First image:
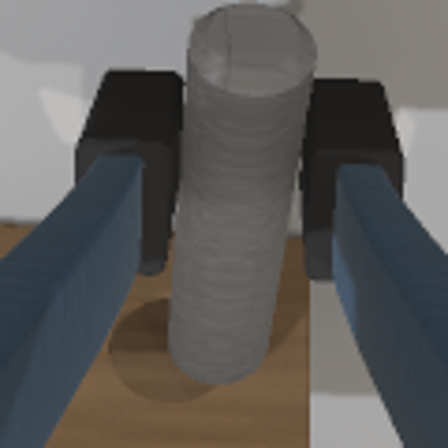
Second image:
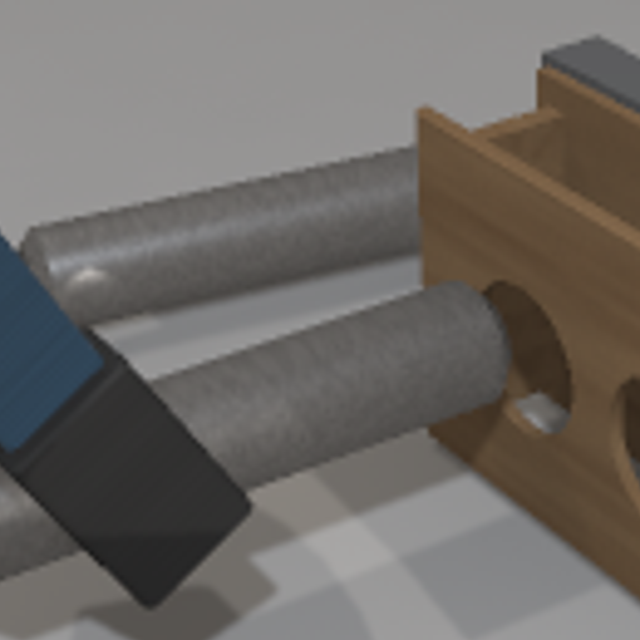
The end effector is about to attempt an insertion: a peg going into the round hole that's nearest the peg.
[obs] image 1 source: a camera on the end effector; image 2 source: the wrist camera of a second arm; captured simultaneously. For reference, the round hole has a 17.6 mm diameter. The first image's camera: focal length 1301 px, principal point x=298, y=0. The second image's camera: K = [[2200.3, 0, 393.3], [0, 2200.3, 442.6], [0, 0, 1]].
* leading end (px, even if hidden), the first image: x=217, y=347
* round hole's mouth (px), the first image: x=172, y=345
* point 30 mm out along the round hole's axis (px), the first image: x=173, y=214
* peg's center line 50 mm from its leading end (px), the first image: x=245, y=109
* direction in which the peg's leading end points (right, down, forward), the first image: [-0.11, 0.72, 0.69]
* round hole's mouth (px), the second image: x=522, y=360
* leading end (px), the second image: x=485, y=336
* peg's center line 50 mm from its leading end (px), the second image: x=57, y=485
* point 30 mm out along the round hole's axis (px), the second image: x=278, y=455
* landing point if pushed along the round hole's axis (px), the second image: x=487, y=335
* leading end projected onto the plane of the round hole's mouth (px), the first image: x=217, y=348

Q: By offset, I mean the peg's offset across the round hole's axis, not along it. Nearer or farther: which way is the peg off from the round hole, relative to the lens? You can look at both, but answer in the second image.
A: Farther

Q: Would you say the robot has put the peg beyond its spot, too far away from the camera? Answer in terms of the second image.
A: Yes
